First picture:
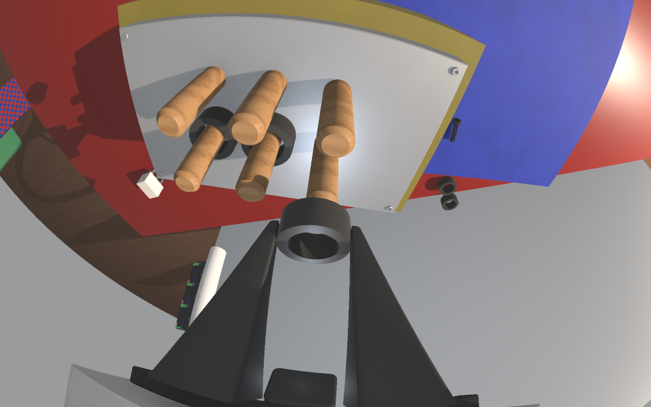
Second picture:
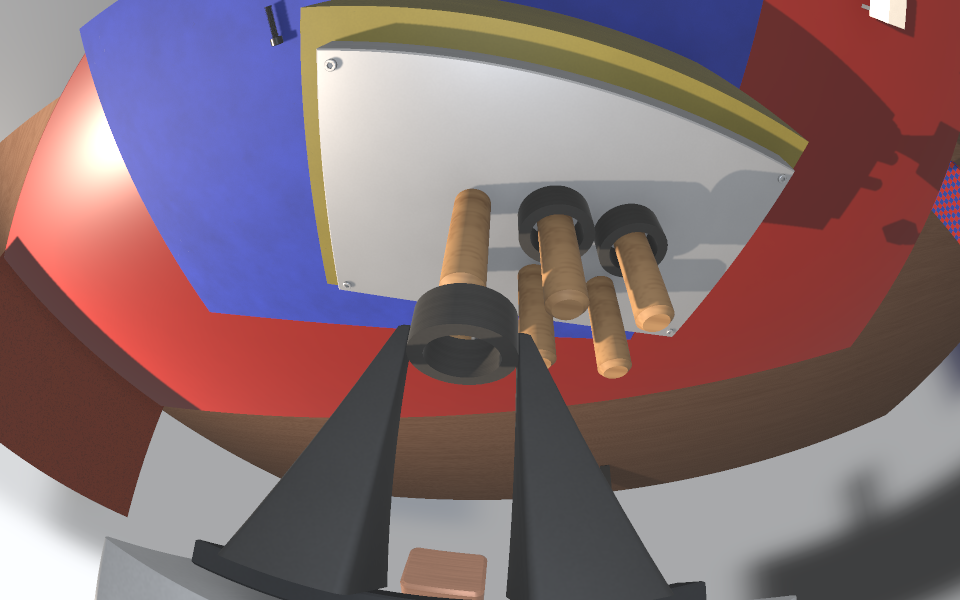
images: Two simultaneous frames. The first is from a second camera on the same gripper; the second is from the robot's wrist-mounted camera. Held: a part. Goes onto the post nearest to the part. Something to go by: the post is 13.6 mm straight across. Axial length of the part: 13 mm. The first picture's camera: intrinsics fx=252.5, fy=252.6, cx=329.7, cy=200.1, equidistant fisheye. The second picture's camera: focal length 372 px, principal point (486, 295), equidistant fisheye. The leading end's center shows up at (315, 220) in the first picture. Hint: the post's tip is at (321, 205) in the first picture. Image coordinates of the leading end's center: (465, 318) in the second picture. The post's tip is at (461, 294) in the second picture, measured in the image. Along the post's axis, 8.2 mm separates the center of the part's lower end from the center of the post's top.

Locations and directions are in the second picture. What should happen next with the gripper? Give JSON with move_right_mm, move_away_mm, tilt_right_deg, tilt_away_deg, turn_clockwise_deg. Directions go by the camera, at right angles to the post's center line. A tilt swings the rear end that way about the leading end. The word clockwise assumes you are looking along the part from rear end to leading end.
{"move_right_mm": -1.8, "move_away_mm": 0.0, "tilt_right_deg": 0, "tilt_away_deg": 0, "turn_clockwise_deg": 0}
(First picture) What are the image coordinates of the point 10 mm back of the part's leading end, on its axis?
(313, 241)
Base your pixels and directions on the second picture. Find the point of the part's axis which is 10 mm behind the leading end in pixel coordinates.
(462, 349)
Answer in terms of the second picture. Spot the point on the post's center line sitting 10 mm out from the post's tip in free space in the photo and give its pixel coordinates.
(458, 322)
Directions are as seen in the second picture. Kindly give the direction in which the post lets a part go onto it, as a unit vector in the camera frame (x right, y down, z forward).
[0.04, -0.75, 0.67]
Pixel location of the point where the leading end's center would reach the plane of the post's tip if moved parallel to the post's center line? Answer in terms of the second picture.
(468, 295)
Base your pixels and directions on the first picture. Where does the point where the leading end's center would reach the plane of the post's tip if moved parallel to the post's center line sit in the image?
(317, 204)
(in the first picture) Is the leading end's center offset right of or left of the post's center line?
Left
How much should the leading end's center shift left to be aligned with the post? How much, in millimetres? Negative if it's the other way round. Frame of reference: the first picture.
-1.8
